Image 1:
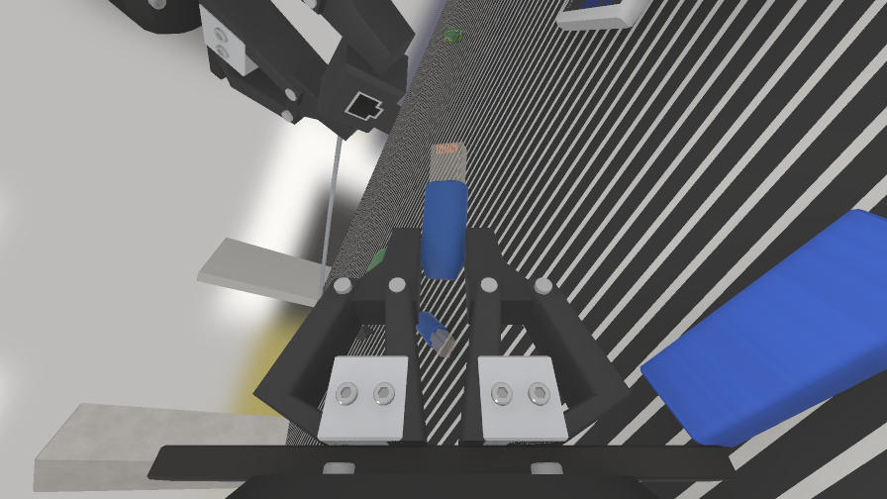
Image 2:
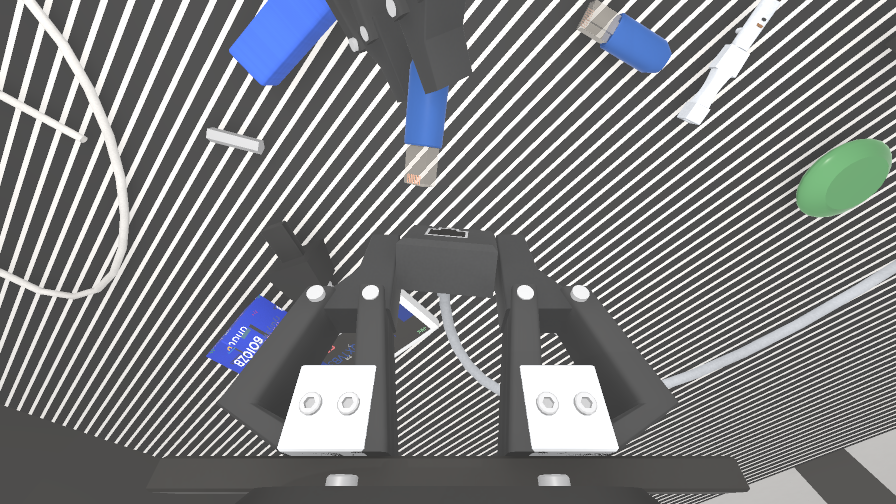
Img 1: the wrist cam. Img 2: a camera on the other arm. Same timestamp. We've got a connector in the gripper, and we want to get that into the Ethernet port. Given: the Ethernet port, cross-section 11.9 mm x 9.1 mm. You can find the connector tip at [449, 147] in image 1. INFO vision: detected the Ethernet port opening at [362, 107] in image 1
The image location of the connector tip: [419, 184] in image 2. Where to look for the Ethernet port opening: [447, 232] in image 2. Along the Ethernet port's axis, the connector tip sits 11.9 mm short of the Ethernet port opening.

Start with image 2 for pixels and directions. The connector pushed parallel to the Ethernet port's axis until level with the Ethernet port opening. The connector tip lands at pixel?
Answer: [418, 213]

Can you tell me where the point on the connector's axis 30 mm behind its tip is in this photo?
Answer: [426, 104]

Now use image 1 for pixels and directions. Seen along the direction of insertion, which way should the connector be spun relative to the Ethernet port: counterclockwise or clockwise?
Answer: It should be spun counterclockwise.

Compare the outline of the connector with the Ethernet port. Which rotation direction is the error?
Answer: Clockwise

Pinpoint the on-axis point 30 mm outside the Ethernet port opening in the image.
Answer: [355, 185]

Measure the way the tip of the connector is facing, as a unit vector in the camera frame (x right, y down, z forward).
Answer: [0.06, -0.99, 0.15]

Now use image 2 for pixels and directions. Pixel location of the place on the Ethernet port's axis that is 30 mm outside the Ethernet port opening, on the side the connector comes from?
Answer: [453, 135]

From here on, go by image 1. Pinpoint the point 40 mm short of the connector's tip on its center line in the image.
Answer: [442, 255]

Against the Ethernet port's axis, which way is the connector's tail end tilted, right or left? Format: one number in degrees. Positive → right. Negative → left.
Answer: -1.6

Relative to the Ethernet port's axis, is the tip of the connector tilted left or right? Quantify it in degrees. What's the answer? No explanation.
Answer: right, 1.6°

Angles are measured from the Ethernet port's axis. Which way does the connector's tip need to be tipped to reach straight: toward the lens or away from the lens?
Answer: Away from the lens, by 3.3°.

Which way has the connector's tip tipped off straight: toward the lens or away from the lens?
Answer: Toward the lens, by 3.3°.

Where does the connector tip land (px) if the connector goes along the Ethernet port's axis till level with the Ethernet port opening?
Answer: [450, 117]

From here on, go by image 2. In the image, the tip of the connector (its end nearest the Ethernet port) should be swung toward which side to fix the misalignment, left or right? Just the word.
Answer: right

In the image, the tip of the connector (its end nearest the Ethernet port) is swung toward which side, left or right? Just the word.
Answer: left
